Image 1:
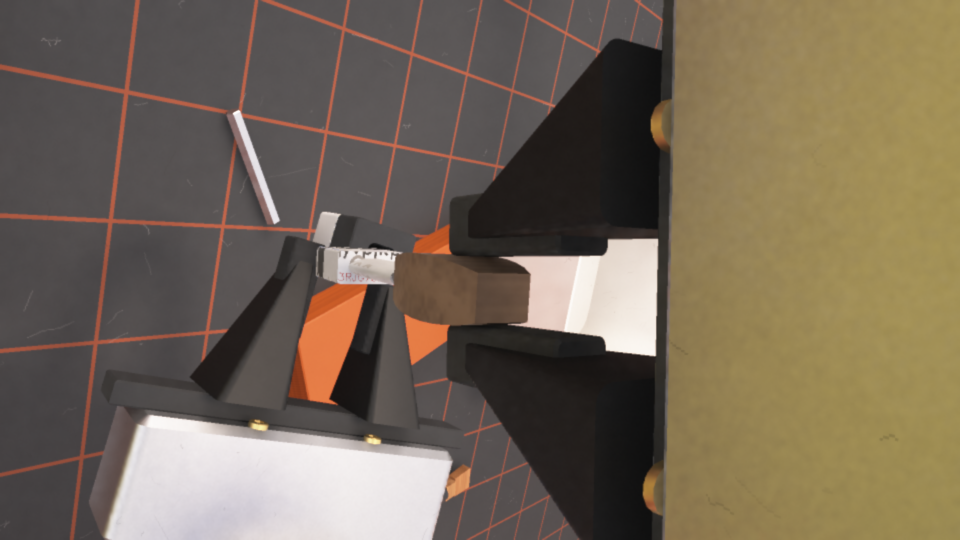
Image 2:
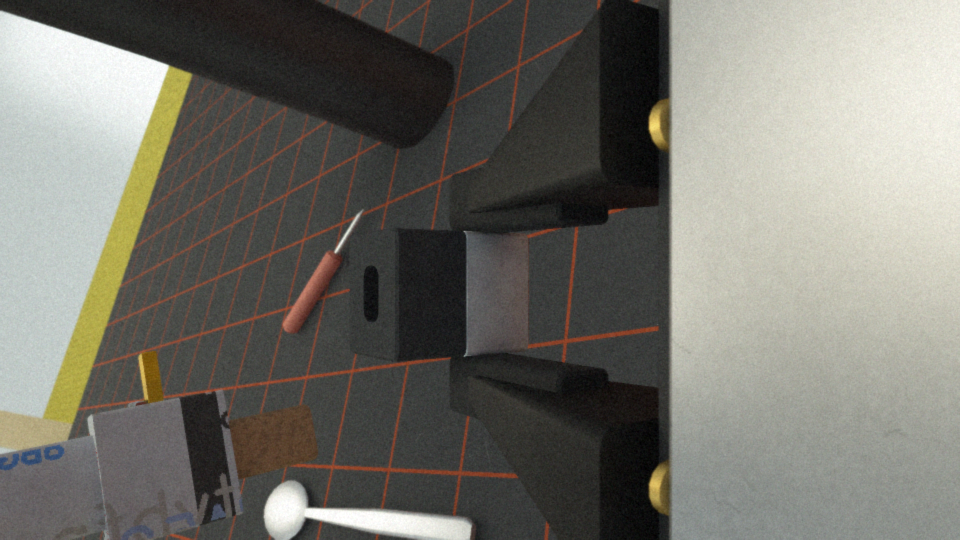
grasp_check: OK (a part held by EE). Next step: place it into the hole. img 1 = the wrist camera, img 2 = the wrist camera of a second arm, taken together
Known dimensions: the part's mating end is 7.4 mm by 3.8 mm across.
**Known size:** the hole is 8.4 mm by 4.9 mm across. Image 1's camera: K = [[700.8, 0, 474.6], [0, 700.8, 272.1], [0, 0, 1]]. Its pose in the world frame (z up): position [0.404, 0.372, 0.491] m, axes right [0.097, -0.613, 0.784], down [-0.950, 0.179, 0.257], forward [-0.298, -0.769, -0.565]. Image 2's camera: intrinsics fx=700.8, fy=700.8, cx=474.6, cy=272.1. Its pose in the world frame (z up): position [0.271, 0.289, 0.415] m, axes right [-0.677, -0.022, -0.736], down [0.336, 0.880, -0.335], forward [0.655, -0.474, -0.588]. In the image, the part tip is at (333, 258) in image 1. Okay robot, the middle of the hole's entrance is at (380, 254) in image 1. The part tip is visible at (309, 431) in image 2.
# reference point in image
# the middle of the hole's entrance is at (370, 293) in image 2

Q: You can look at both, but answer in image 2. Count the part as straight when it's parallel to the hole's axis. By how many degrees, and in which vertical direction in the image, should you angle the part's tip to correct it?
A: 6° down

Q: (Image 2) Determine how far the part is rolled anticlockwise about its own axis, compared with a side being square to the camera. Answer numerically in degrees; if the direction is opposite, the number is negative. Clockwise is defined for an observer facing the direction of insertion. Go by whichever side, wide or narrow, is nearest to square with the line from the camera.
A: -1

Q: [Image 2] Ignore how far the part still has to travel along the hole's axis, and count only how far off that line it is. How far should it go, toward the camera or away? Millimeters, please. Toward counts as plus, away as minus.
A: -2.4 mm

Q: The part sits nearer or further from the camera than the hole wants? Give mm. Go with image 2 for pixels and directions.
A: Nearer, 2.4 mm.

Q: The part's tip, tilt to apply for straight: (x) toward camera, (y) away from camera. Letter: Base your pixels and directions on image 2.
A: y

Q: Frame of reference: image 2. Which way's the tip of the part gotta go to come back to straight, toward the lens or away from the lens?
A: Away

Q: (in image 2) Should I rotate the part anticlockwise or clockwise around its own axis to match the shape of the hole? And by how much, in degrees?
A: clockwise, 14°

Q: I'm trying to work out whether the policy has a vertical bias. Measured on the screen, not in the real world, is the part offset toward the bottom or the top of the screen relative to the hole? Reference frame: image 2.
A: Bottom

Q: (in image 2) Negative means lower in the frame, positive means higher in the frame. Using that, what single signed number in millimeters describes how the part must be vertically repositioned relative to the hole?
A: +18.5 mm
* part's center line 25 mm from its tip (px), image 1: (372, 268)
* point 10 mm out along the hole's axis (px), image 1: (399, 258)
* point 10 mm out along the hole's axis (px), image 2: (306, 295)
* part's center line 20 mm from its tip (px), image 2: (147, 470)
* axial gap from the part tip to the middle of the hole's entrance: 11.5 mm
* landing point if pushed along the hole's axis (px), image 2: (386, 421)
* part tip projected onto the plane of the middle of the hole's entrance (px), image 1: (314, 253)

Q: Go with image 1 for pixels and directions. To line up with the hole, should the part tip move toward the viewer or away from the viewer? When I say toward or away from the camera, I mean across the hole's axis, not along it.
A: away
